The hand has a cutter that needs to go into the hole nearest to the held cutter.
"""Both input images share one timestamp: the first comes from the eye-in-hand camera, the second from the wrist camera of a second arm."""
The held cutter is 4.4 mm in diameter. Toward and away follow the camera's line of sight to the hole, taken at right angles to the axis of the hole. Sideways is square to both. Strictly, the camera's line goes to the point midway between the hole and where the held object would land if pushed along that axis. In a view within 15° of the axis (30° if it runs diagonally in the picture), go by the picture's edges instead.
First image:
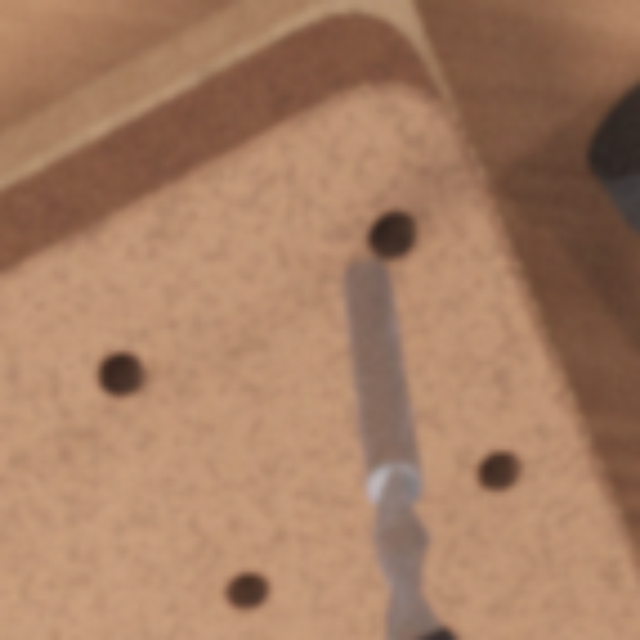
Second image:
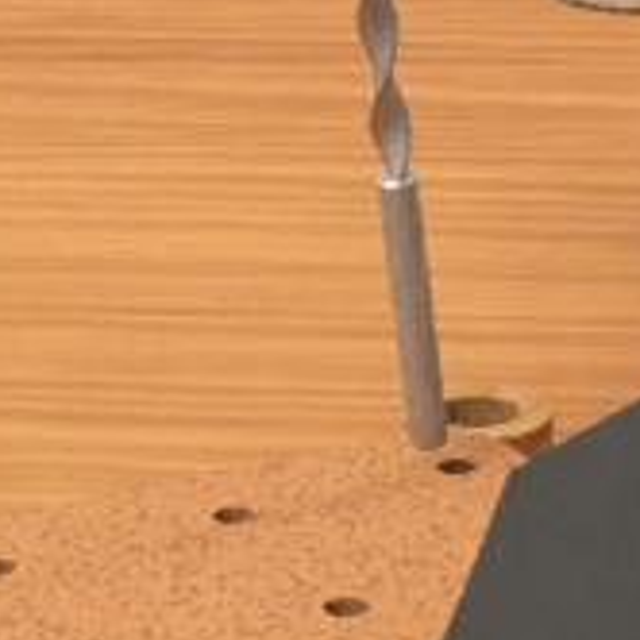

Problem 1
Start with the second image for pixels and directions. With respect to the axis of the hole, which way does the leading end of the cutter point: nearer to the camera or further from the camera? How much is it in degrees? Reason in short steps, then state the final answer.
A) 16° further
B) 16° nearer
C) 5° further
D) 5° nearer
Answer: If it were straight, the cutter would be seen about 69° from end-on
It's seen about 64° from end-on
Its back end leans 69 - 64 = 5° nearer to the camera, so its leading end points further from the camera
So: C
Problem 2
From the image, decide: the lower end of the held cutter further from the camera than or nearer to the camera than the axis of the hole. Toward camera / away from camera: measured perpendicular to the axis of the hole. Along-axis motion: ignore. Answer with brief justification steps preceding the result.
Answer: The second image: leading end at [429, 443], hole at [456, 466]
The first image: leading end at [366, 278], hole at [393, 235]
Let g be the gap along the axis, d the offset away from the second image's camera, and s the offset to the right in the second image
s ≈ -2.9 mm
In the second image it looks 2.6 mm out along the axis: 0.93 g + 0.37 d = 2.6
In the first image it looks 2.2 mm out along the axis: 0.45 g - 0.8 d + 0.41 s = 2.2
Solving: g = 3.7 mm, d = -2.2 mm
So: Nearer
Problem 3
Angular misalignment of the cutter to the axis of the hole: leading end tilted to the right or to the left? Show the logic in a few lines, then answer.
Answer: Leading end at [429, 443]
30 mm back along its center line: [397, 186]
If it were straight, that would be at [423, 177]
The difference has a component of 26.1 px to the left
At about 9.53 px/mm, that's 26.1 / 9.53 = 2.7 mm
Its back end leans asin(2.7 / 30) = 5° that way, so its leading end points to the right
So: Right
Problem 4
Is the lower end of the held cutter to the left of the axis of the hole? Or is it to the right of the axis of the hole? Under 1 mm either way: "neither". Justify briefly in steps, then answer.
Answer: Leading end at [429, 443], hole at [456, 466]
Gap along the axis ≈ 3.7 mm
Pushed straight in, it lands at [430, 474]
Its miss has a component of 26.0 px to the left
Scale that way ≈ 9.01 px/mm
Offset = 26.0 / 9.01 = 2.9 mm
So: Left
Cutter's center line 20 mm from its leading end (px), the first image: [384, 407]
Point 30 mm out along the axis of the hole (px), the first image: [464, 400]
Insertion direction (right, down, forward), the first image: [-0.09, -0.64, 0.76]
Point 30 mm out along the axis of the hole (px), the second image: [451, 205]
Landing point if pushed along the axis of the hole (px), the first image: [359, 259]
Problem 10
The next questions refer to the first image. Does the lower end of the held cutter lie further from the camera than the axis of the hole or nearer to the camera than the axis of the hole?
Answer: Further
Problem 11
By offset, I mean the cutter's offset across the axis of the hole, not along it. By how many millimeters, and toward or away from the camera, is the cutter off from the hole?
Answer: 0.7 mm away from the camera.
